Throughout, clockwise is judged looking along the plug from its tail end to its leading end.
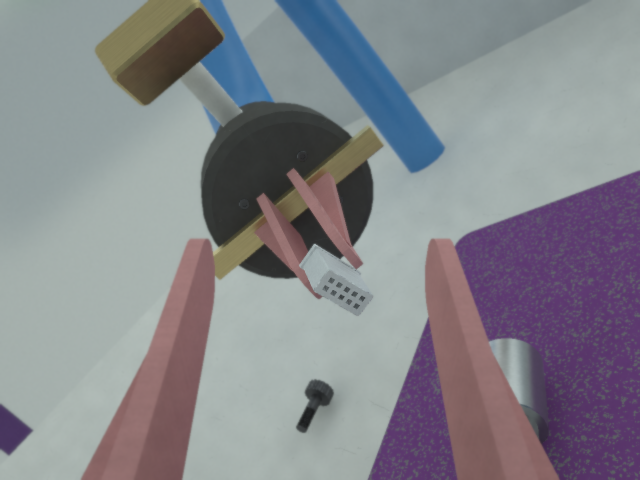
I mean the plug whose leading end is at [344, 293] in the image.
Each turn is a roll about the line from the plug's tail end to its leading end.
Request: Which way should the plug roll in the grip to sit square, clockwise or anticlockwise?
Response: Anticlockwise
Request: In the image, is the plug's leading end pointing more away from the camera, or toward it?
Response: Toward
